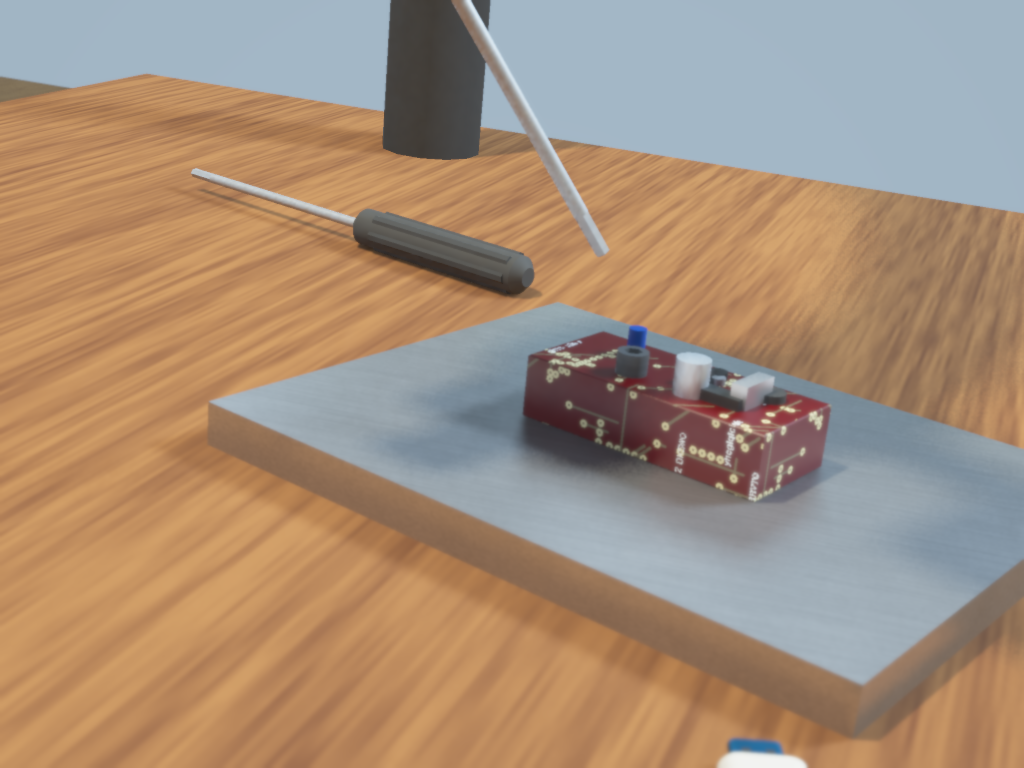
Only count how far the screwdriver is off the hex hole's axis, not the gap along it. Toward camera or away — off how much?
4.2 mm away from the camera.
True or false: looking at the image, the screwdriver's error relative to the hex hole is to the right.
False
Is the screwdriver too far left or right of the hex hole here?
left
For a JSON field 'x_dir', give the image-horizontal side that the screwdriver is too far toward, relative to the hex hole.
left
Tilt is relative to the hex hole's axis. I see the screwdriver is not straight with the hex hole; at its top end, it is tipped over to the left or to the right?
It is tipped to the left.
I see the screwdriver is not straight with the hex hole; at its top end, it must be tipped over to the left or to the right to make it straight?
It must be tipped to the right.
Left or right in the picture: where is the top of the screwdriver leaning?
Left
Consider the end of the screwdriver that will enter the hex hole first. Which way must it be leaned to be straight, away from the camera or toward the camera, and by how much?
Toward the camera, 13°
